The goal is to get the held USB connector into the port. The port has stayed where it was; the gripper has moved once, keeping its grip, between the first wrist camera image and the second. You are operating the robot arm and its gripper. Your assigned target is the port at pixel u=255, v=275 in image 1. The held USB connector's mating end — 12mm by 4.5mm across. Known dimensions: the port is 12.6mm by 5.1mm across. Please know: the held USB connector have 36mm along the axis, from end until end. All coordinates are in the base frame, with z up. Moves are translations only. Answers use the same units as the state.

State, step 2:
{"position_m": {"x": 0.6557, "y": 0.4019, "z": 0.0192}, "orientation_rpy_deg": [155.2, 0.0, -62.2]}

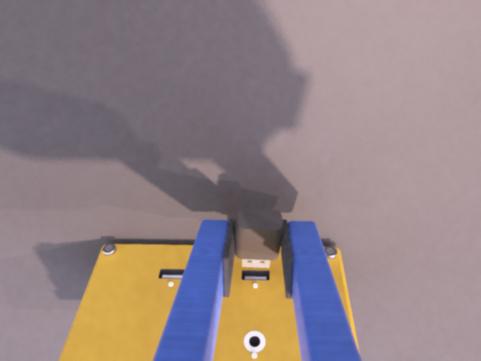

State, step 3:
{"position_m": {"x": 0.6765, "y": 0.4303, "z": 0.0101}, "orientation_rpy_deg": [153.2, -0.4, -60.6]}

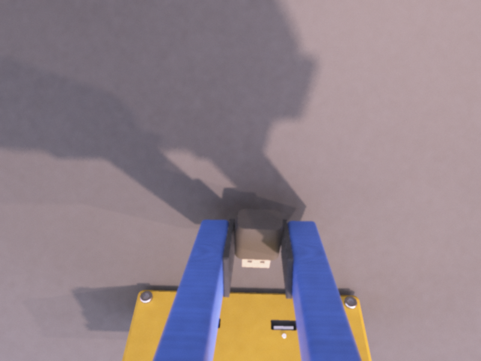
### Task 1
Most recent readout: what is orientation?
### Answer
[153.2, -0.4, -60.6]

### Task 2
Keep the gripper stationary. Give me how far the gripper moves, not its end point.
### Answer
{"x": 0.0000, "y": 0.0000, "z": 0.0000}
